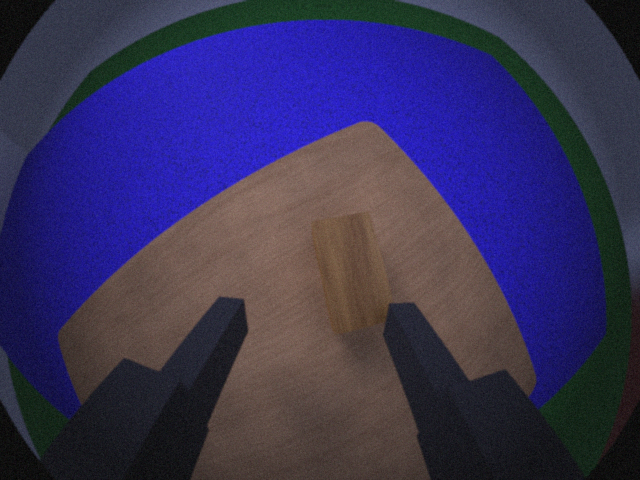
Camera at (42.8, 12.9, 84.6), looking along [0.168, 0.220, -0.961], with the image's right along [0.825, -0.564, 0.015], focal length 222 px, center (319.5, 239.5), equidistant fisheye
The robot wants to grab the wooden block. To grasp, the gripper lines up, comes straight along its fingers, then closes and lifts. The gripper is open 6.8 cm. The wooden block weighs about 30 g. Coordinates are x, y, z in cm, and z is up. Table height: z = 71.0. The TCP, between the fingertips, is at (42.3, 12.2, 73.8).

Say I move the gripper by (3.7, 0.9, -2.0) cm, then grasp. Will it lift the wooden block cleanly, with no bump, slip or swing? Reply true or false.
true

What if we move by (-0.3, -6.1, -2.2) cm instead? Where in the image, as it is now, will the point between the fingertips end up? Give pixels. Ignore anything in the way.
(369, 395)
